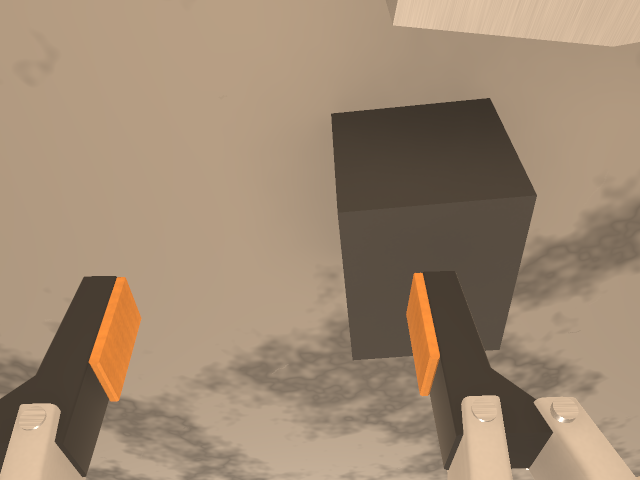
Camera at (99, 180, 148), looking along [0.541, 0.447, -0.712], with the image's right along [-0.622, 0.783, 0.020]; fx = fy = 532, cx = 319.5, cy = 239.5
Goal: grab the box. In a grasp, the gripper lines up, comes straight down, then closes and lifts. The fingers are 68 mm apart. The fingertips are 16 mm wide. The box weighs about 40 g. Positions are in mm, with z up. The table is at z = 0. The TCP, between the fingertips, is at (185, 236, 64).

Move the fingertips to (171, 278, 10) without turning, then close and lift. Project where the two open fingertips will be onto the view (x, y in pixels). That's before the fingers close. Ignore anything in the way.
(306, 199) and (505, 197)

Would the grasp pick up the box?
Yes

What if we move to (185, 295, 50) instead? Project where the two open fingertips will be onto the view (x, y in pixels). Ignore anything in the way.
(321, 336) and (536, 333)

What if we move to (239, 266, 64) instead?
(149, 415) and (358, 411)

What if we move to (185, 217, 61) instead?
(60, 255) and (350, 251)
